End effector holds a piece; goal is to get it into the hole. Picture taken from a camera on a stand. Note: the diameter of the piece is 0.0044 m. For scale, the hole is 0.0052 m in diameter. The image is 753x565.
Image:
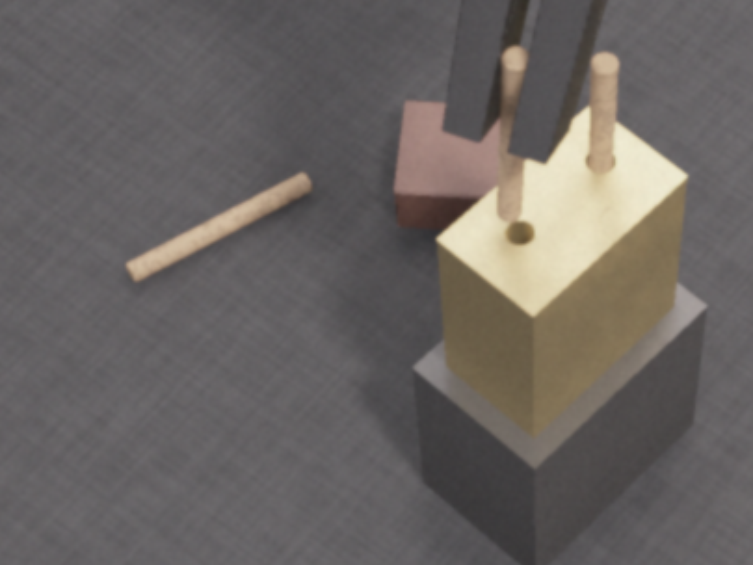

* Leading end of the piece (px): (509, 212)
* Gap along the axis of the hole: 3.5 mm
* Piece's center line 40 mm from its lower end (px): (516, 69)
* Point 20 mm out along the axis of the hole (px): (519, 163)
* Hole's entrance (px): (520, 232)
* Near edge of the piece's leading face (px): (509, 223)
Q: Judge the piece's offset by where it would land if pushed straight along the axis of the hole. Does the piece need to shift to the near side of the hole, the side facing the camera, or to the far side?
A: near
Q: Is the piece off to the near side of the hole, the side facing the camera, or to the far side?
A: far
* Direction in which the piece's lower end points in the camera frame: [-0.05, 0.47, 0.88]
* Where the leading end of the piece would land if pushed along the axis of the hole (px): (509, 224)
